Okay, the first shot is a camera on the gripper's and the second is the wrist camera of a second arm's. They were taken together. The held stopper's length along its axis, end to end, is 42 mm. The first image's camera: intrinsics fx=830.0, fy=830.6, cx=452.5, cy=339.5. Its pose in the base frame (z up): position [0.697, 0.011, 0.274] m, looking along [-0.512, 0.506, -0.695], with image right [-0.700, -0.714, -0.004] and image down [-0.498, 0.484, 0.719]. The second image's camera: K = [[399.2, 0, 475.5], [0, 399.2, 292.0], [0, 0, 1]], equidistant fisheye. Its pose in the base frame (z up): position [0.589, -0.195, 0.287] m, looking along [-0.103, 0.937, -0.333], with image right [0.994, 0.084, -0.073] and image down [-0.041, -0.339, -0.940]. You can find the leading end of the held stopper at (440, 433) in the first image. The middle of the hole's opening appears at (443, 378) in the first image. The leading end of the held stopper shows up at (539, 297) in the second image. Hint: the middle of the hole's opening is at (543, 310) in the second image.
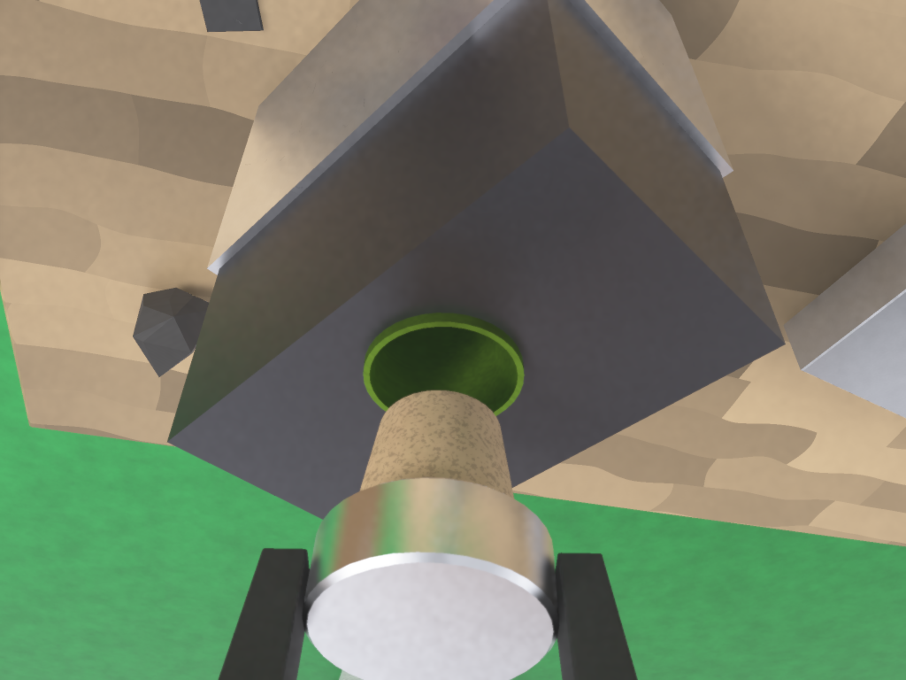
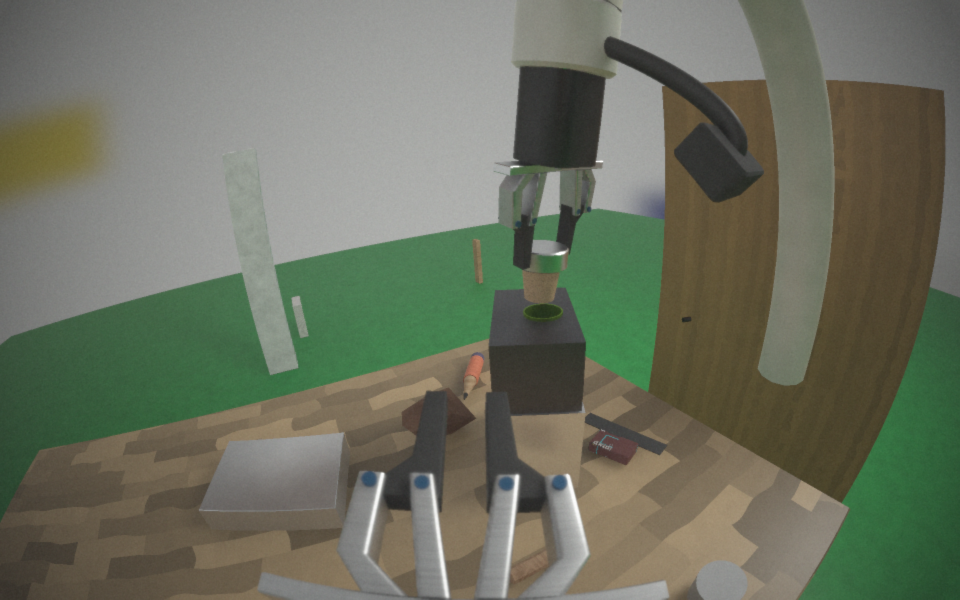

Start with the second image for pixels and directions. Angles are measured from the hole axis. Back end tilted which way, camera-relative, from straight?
Toward the camera.
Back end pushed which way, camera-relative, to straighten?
Away from the camera.
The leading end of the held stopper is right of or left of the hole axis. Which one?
Left
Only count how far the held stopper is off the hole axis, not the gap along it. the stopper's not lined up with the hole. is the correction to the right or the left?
to the right
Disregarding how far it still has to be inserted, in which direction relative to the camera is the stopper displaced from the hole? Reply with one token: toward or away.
away
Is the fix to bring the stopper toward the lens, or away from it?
Toward the lens, 3.3 mm.
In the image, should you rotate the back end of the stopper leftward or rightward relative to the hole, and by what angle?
Leftward, 4.7°
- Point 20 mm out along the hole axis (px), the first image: (442, 461)
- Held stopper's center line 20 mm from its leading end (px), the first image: (435, 517)
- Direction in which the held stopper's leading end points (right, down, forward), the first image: [0.03, -0.65, 0.76]
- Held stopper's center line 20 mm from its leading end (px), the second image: (540, 273)
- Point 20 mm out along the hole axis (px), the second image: (542, 287)
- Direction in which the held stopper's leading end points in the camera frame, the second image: [0.00, 0.92, 0.38]
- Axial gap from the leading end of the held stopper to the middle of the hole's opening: 10.4 mm
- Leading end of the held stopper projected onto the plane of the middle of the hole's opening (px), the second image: (539, 309)
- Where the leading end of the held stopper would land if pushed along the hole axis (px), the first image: (441, 393)
